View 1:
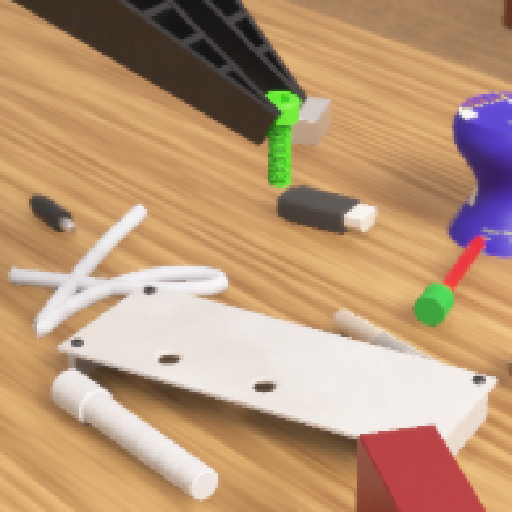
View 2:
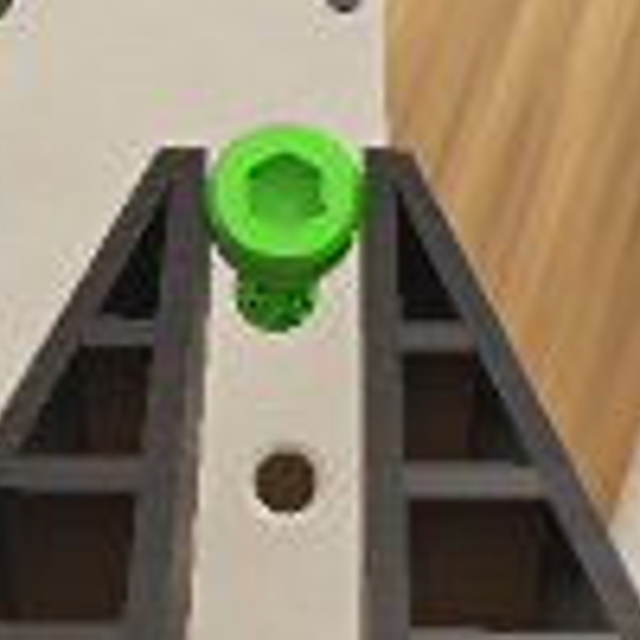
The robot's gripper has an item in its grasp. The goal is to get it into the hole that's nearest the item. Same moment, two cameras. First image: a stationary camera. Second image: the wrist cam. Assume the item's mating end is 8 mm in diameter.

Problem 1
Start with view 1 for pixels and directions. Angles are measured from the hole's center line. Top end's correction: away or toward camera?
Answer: away
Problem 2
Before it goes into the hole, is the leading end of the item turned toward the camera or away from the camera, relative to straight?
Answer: away
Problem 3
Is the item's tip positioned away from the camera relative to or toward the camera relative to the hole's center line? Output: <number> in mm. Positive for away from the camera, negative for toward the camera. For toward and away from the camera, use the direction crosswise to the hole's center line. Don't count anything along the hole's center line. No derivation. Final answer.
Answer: -4.2
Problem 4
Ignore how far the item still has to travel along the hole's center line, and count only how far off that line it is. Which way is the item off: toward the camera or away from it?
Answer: Toward the camera, 4.2 mm.
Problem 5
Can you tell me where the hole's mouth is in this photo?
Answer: (263, 384)
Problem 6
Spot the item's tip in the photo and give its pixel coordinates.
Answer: (279, 182)
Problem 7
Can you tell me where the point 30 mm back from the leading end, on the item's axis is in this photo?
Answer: (280, 98)
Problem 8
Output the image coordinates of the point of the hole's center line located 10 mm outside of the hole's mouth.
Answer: (263, 361)
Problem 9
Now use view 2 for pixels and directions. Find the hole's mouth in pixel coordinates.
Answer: (285, 481)
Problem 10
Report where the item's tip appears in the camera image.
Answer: (276, 293)
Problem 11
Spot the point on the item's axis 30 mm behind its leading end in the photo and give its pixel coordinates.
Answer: (285, 191)
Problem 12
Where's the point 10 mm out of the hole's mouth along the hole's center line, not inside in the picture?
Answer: (284, 472)
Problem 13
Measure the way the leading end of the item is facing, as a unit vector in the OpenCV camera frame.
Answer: [-0.01, 0.32, 0.95]
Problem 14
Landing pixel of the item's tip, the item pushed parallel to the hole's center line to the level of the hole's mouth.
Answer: (287, 423)
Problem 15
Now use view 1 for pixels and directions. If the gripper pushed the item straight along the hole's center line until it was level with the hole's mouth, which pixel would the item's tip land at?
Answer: (281, 390)
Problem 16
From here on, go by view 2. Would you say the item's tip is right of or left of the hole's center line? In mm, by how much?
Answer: Right, 0.3 mm
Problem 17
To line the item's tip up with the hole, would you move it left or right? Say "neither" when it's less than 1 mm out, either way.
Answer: neither
